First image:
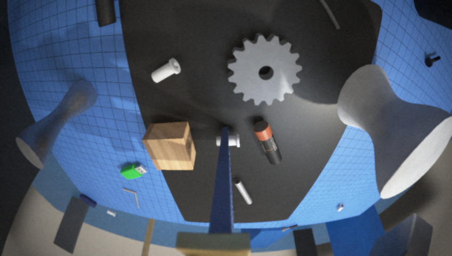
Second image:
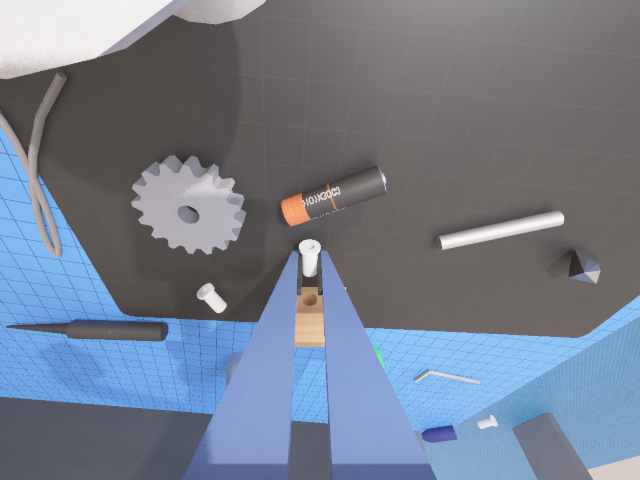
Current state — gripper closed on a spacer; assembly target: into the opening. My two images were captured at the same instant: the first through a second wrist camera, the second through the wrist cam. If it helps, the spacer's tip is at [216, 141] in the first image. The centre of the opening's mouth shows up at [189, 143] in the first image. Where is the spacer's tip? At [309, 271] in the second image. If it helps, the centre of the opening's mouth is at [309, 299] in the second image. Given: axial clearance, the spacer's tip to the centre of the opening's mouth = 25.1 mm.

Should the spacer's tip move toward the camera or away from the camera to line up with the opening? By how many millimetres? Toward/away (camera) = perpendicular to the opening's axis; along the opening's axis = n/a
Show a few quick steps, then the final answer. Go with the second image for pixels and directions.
The second image: tip at [309, 271], opening at [309, 299]
The first image: tip at [216, 141], opening at [189, 143]
Let g be the gap along the axis, d the offset away from the second image's camera, and s the offset to the right in the second image
s ≈ 0.0 mm
In the second image it looks 16.4 mm out along the axis: 0.63 g + 0.78 d = 16.4
In the first image it looks 24.4 mm out along the axis: 0.97 g + 0.19 d + 0.17 s = 24.4
Solving: g = 25.0 mm, d = 0.8 mm
Answer: toward, 0.8 mm

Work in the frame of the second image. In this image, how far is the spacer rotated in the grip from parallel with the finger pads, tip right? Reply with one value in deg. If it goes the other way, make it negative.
0
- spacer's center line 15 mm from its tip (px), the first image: [233, 140]
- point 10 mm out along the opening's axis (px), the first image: [200, 142]
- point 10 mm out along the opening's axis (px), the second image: [309, 289]
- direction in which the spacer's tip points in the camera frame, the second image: [0.00, 0.78, 0.63]
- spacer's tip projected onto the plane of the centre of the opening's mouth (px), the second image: [309, 298]
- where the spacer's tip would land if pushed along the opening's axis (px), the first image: [189, 142]
